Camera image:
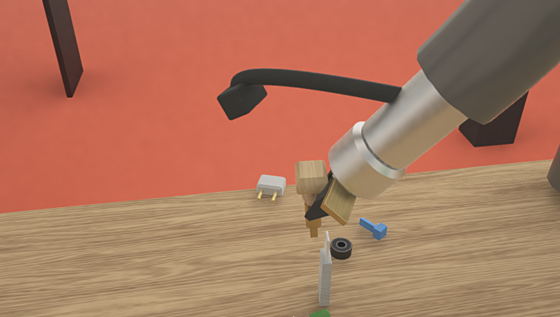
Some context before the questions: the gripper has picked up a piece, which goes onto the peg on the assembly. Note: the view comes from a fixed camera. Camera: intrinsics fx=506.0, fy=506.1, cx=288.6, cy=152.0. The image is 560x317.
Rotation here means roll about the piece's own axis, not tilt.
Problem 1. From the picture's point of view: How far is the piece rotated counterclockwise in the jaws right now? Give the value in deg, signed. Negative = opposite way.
20
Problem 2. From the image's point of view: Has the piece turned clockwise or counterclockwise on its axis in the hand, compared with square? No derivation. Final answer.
Counterclockwise
